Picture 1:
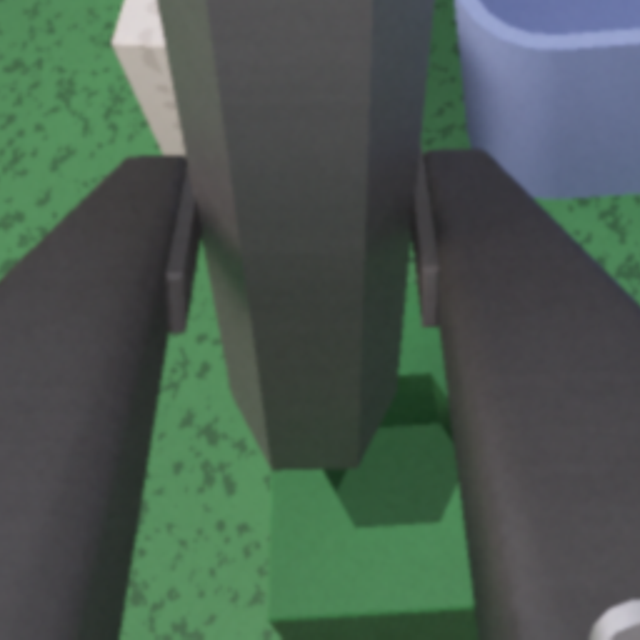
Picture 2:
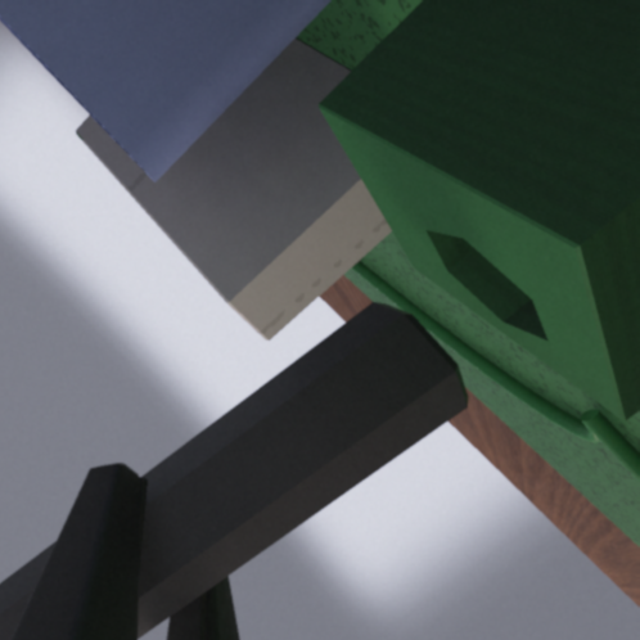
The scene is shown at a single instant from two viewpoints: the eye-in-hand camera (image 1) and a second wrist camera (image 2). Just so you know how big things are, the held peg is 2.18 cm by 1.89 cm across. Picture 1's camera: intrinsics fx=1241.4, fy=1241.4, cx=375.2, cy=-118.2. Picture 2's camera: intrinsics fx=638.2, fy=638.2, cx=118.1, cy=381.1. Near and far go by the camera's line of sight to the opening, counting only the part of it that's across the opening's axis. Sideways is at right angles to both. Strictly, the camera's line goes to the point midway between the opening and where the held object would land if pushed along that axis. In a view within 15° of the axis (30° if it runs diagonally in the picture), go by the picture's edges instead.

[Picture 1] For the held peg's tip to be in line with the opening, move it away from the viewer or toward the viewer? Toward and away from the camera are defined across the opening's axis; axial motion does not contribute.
toward
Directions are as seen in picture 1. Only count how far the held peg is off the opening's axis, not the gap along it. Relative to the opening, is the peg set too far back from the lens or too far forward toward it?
Too far back from the lens, 7 mm.
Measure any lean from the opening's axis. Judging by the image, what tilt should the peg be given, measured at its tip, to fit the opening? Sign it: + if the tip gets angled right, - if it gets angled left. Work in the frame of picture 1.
7°
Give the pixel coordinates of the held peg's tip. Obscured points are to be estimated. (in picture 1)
(314, 396)
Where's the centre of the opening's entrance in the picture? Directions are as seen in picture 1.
(394, 447)
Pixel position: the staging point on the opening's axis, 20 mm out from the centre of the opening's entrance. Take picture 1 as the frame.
(379, 397)
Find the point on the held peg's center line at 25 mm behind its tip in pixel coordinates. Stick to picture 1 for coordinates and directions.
(311, 322)
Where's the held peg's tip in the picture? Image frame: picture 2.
(425, 348)
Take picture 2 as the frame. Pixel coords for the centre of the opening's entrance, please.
(484, 283)
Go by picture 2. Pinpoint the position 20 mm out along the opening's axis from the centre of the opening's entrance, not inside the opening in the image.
(370, 378)
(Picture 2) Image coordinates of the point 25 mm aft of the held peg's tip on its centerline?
(296, 442)
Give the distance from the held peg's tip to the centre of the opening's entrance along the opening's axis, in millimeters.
10
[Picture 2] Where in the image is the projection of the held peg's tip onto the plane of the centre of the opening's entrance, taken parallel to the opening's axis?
(480, 302)
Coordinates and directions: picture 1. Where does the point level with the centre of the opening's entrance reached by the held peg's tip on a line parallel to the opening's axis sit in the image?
(324, 422)
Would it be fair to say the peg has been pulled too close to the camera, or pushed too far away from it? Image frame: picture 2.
pushed
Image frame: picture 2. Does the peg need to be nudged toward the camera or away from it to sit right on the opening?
Toward it
